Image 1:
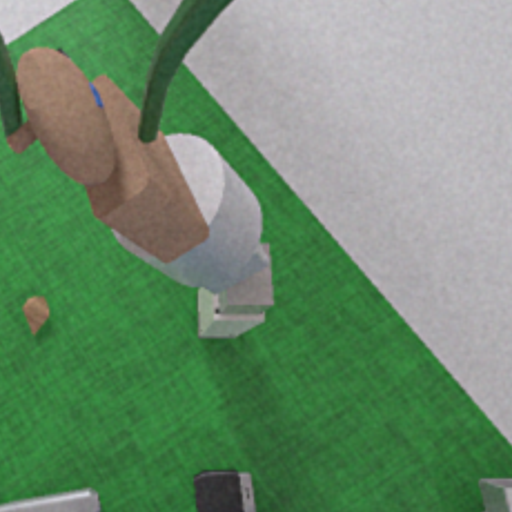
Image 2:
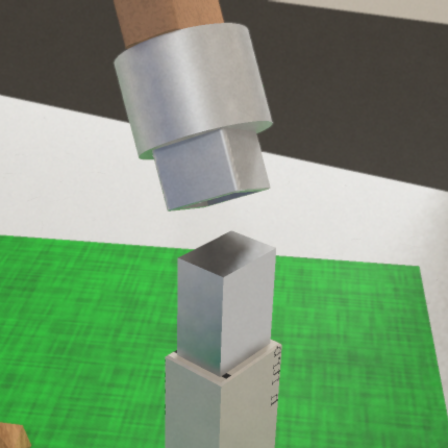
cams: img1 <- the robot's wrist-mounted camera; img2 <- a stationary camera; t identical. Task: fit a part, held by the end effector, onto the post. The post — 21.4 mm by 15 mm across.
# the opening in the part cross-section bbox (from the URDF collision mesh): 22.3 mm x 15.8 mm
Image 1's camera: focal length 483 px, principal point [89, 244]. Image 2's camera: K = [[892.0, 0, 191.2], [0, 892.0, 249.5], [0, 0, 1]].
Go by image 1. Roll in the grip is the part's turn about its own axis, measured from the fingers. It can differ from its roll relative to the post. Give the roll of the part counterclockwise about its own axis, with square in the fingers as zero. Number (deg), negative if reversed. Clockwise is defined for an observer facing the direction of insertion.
15.0
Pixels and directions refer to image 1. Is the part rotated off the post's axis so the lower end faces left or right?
right
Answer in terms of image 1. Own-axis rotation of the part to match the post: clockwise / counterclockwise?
clockwise
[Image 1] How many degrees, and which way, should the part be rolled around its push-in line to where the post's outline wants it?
22.6° clockwise.
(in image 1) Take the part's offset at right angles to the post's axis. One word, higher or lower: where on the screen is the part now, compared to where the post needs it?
higher
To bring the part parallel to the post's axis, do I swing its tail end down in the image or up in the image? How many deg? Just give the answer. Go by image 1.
down, 10.5°
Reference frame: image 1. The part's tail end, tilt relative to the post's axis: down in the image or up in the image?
up
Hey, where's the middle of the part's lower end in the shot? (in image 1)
[225, 248]
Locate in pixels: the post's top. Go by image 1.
[248, 274]
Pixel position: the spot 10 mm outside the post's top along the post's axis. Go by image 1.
[253, 268]
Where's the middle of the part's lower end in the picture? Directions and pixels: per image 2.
[220, 199]
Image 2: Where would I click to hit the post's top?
[227, 252]
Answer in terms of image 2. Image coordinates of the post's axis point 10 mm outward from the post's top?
[228, 217]
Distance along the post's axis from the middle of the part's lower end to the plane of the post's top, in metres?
0.010 m
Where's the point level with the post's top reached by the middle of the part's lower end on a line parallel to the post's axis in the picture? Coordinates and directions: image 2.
[219, 234]
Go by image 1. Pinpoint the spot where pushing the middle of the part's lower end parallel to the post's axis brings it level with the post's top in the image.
[222, 255]
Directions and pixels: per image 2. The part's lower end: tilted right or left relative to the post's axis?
right
